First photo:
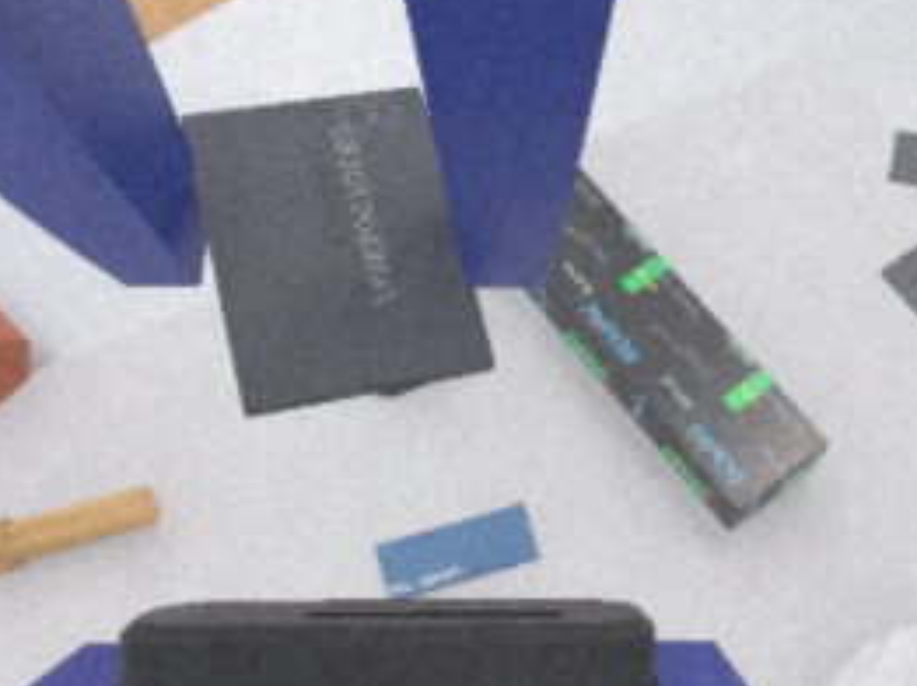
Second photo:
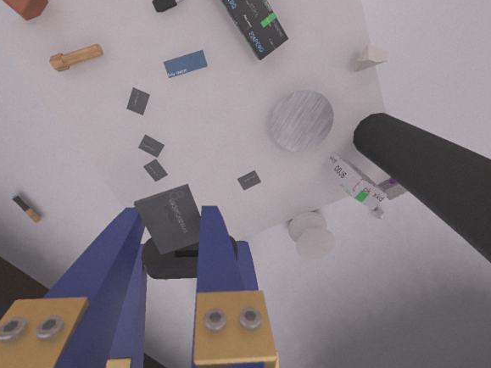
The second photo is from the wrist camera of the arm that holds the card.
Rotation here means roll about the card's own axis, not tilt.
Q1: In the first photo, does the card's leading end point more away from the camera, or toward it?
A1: Toward
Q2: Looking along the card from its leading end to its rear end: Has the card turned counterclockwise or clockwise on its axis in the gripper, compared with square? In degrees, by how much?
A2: Clockwise, 9 degrees
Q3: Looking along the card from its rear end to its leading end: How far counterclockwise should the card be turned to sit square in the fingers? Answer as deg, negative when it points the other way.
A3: -9
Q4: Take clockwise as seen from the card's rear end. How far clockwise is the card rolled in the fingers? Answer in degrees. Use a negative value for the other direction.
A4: -9
